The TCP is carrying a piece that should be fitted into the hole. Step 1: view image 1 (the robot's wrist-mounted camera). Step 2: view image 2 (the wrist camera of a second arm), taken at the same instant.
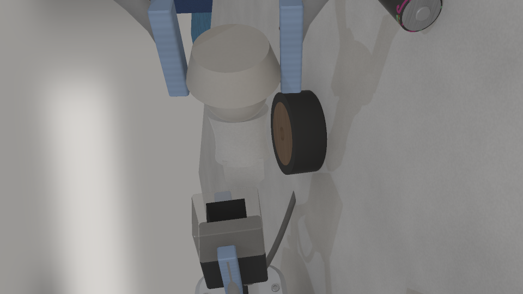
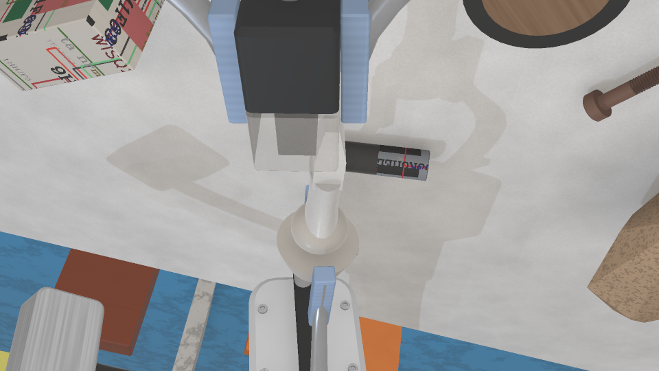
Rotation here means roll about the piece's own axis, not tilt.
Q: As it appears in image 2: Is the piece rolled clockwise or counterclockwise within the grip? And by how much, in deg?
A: 4° clockwise
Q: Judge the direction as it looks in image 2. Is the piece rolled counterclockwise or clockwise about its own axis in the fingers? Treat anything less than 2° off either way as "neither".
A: Clockwise
